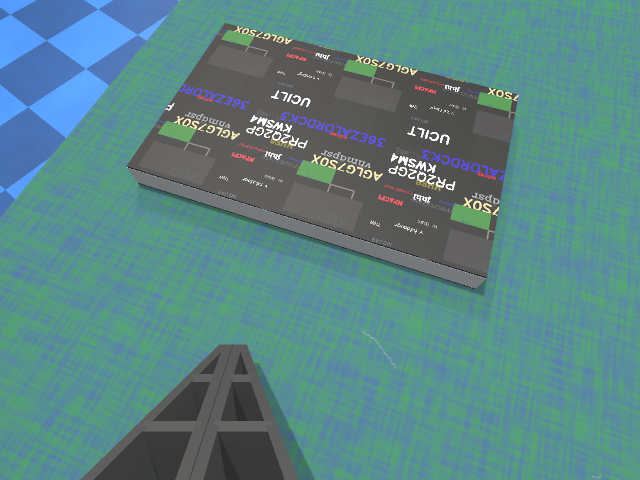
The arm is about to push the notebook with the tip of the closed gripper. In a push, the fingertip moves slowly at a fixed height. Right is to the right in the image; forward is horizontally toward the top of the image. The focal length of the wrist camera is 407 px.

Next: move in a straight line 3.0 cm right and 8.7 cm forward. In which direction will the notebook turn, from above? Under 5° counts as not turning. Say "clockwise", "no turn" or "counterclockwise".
no turn

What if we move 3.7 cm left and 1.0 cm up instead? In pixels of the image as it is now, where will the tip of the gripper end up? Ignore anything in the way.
(110, 356)
